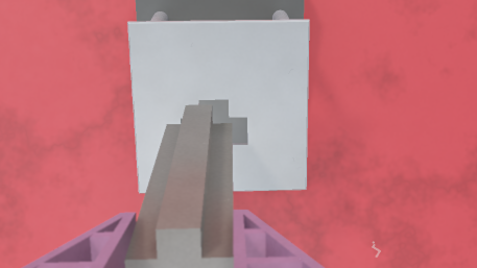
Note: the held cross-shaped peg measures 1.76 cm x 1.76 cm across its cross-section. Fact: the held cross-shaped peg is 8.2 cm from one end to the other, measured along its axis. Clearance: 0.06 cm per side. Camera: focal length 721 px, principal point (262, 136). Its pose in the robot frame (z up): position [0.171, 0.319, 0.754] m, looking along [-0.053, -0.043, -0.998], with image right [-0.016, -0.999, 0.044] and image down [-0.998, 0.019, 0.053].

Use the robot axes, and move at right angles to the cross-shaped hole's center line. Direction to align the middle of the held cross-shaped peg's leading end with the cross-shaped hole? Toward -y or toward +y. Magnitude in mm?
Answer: -y, 4 mm
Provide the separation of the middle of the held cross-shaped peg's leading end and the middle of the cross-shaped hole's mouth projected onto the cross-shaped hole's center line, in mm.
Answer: 8 mm
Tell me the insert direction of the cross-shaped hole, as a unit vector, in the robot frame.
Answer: [0.28, 0.00, -0.96]
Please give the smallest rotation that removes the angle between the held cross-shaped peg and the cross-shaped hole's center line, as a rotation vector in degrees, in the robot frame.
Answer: [0, -3, 0]
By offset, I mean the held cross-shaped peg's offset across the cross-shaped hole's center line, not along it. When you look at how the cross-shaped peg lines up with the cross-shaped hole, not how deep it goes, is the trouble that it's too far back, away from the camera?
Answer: No
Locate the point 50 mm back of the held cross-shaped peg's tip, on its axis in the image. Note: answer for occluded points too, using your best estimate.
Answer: (190, 205)
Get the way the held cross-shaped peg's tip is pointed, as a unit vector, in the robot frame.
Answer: [0.23, 0.00, -0.97]
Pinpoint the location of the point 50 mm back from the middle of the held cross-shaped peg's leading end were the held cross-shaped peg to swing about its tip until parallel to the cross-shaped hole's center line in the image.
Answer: (191, 215)
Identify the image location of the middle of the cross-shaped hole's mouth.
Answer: (214, 131)
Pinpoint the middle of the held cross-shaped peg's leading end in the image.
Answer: (199, 136)
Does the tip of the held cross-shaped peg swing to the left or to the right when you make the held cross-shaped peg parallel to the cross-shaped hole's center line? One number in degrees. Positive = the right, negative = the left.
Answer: 0
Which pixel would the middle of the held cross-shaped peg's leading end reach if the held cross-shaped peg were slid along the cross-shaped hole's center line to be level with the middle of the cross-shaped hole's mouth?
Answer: (200, 126)
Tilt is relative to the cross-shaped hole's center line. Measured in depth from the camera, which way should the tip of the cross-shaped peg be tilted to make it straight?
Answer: Toward the camera
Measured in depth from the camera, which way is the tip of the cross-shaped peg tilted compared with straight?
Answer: Away from the camera
